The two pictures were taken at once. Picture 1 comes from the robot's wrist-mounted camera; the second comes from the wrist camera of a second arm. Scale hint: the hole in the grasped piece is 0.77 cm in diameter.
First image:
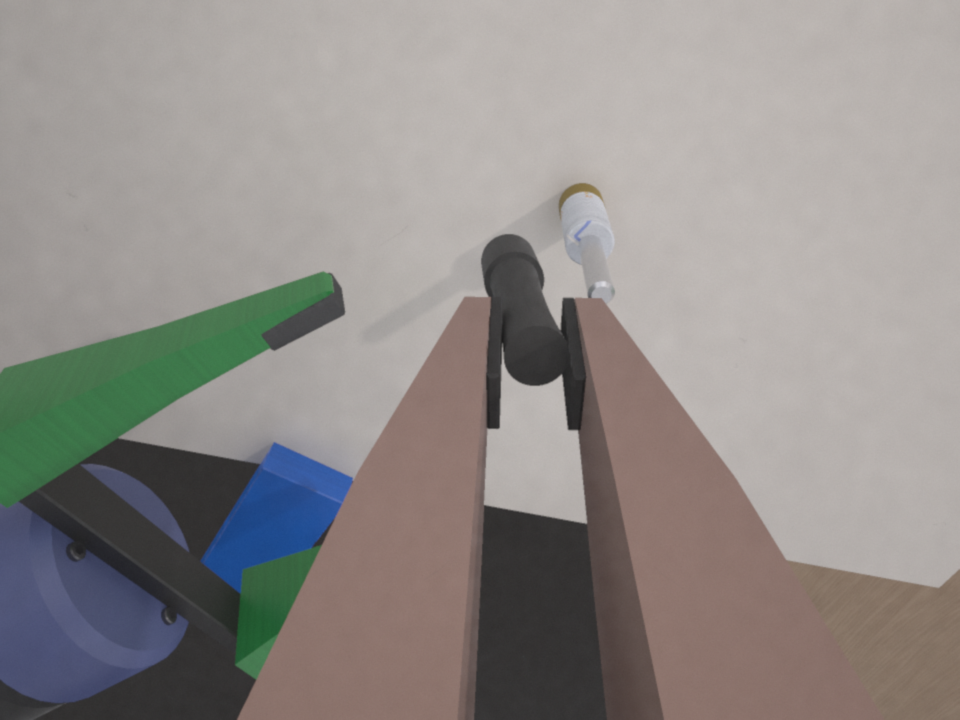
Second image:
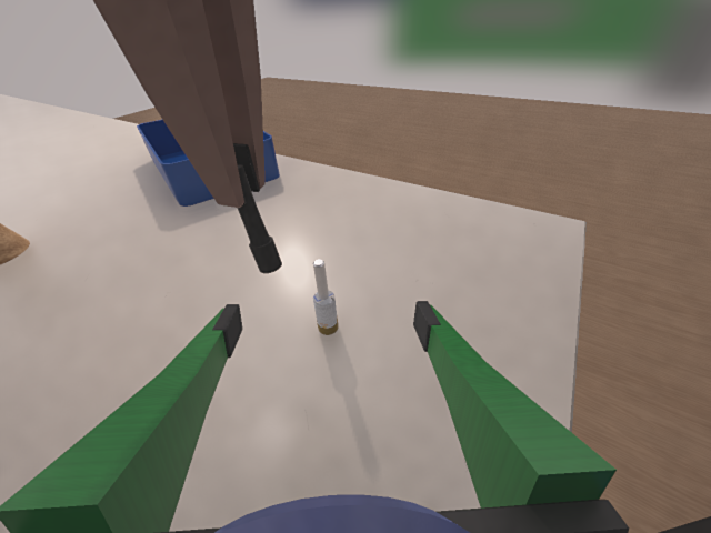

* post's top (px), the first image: (601, 295)
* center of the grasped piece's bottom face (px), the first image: (508, 260)
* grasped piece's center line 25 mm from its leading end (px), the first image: (518, 295)
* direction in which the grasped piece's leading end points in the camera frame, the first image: [-0.04, -0.42, 0.91]
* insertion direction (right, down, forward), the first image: [0.04, -0.58, 0.82]
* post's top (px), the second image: (318, 262)
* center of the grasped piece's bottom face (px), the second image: (271, 267)
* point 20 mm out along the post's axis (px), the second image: (314, 235)
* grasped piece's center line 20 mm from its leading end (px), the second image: (258, 235)
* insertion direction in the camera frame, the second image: [0.04, 0.75, 0.66]
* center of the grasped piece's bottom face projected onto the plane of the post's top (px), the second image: (275, 284)
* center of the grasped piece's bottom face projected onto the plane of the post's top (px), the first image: (508, 237)
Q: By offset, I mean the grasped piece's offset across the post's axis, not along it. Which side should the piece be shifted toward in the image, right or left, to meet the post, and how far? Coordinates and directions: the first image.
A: Right, 22 mm
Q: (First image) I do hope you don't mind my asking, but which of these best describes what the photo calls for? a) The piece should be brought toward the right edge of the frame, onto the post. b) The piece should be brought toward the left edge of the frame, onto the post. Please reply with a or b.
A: a
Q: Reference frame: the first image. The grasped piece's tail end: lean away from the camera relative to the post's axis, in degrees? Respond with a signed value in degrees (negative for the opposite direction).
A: -10
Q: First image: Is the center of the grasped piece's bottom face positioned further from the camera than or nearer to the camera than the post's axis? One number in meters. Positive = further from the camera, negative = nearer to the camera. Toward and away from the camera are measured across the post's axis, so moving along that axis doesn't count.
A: -0.020
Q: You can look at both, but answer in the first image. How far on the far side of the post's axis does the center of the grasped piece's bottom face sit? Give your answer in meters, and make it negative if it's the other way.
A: -0.020
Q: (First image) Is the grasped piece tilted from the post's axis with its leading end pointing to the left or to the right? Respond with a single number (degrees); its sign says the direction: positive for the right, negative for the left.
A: -7
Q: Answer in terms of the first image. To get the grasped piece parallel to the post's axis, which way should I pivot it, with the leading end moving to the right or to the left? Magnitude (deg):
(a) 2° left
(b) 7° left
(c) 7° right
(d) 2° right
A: c
